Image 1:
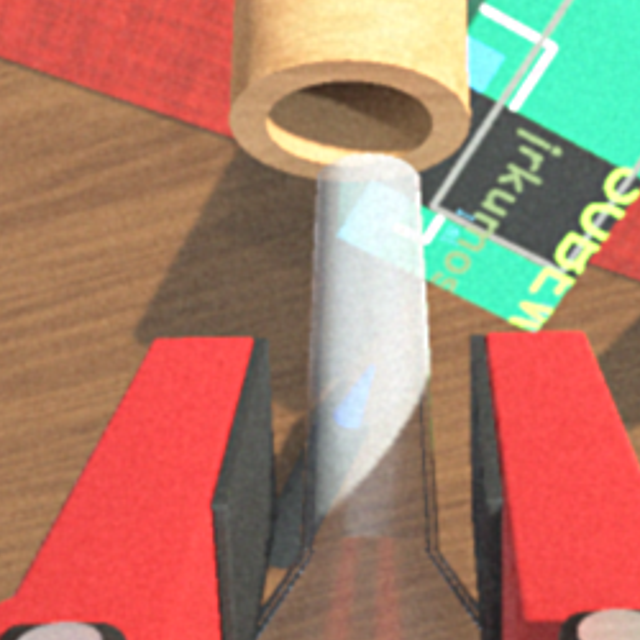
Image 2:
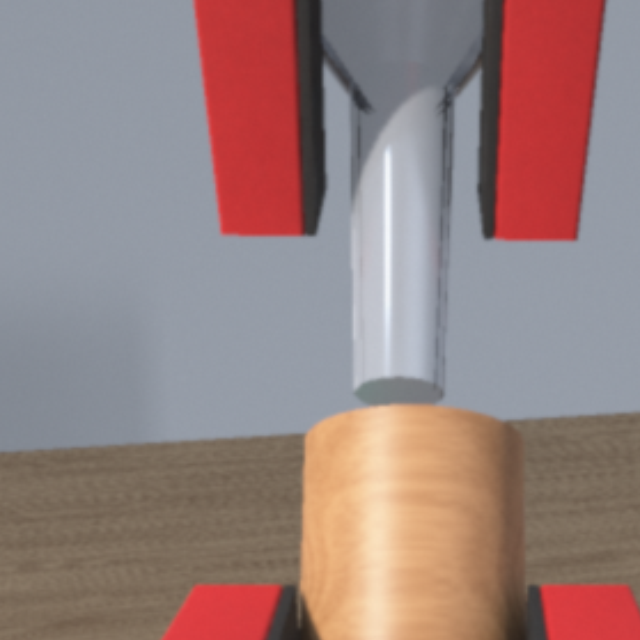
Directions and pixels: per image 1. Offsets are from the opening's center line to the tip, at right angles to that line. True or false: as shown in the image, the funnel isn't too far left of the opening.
True
